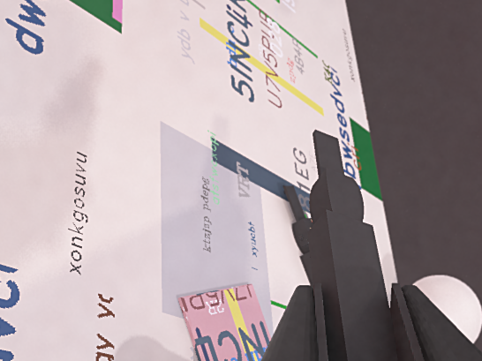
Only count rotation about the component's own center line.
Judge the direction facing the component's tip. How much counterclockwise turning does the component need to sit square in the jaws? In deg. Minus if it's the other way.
-28.8
